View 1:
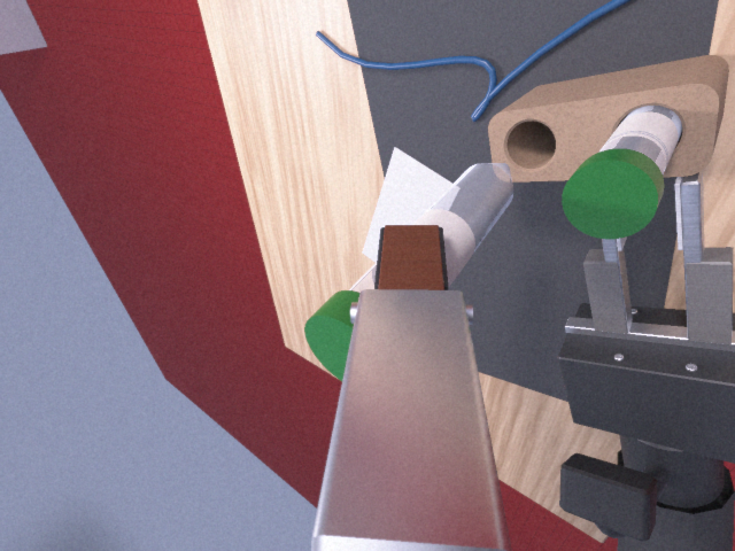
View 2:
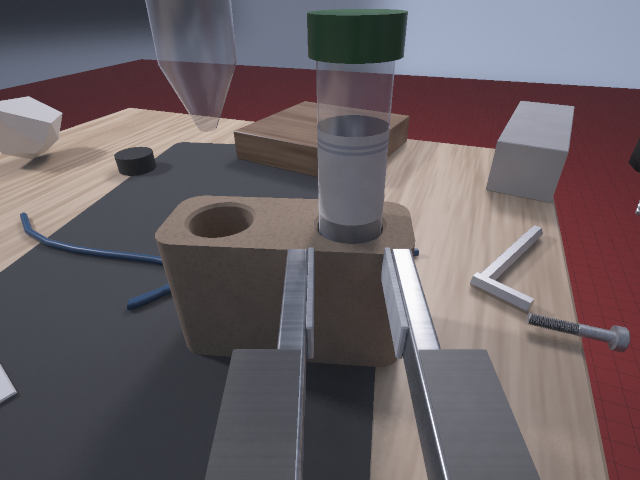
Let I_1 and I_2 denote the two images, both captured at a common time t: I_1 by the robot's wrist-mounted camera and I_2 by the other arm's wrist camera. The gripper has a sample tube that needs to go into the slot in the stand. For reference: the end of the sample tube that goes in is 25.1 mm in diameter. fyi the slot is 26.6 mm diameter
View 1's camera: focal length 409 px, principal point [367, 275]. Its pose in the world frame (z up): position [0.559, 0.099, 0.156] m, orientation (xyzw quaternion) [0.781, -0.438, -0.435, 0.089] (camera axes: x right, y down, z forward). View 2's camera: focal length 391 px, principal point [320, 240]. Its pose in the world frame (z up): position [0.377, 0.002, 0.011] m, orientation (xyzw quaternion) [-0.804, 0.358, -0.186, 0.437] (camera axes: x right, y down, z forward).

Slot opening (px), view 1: [529, 146]
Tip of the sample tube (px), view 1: [503, 168]
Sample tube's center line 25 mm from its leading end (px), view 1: [484, 191]
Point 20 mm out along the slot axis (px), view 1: [515, 159]
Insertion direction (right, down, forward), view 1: [0.60, -0.52, 0.61]
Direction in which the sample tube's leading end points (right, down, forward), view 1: [0.55, -0.57, 0.61]
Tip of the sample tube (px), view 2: [207, 128]
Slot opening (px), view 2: [220, 218]
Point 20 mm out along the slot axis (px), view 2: [213, 173]
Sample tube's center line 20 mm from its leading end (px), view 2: [199, 70]
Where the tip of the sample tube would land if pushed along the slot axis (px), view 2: [223, 217]
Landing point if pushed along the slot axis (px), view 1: [530, 144]
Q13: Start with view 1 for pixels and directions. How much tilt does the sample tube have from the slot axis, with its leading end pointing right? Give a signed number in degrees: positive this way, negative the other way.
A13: -3.6
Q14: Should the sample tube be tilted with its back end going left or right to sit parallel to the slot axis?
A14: Left
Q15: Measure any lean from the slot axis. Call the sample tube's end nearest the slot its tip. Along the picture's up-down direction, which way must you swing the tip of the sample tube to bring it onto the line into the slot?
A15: Downward
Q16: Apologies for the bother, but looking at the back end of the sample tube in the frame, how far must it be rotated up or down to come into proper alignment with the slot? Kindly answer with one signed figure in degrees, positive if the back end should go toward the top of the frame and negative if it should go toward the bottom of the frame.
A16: +1.9°
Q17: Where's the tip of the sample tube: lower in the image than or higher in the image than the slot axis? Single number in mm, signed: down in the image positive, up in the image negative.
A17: -1.3
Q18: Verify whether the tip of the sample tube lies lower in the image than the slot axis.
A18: No
